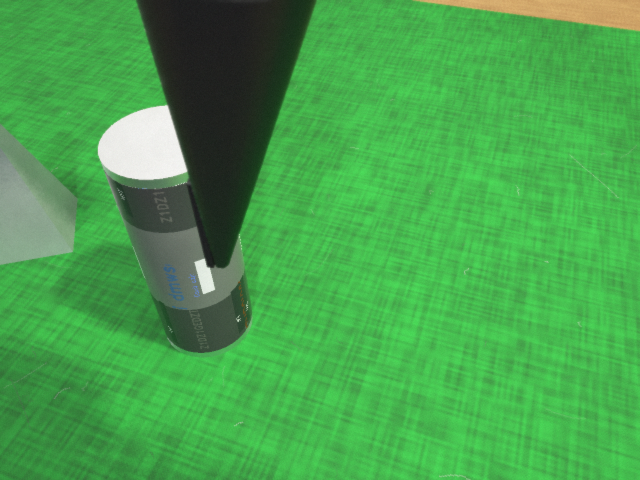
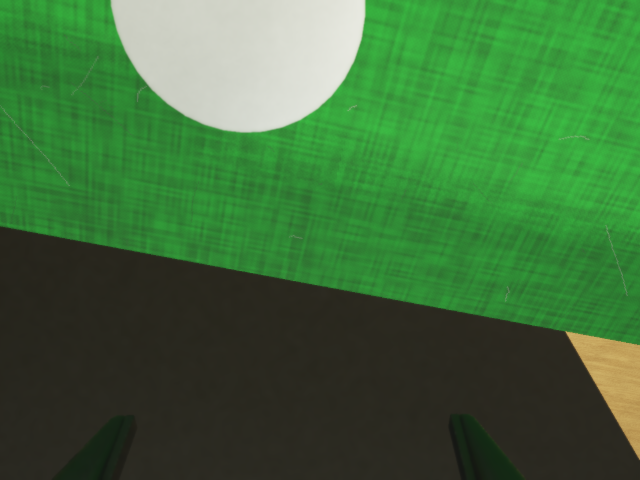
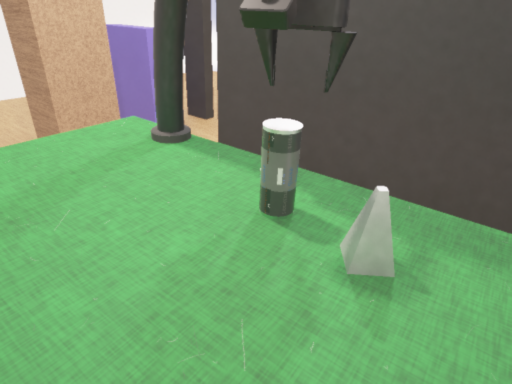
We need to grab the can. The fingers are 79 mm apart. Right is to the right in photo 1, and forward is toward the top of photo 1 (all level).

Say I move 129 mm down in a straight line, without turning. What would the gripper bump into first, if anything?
The can
